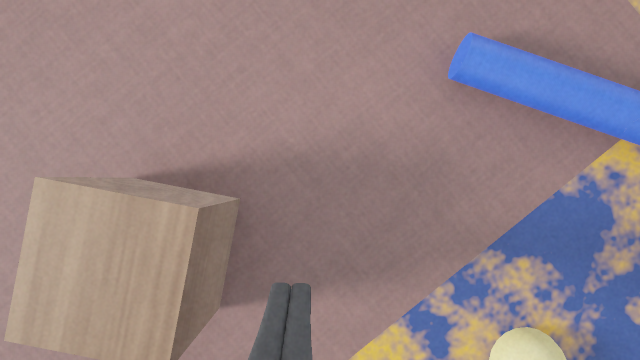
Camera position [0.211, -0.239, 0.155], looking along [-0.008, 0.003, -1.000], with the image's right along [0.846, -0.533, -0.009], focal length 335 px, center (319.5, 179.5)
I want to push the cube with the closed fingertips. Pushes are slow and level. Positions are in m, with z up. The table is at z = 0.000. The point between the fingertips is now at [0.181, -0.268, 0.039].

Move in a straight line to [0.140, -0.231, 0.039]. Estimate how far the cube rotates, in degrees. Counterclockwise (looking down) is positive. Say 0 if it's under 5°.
0
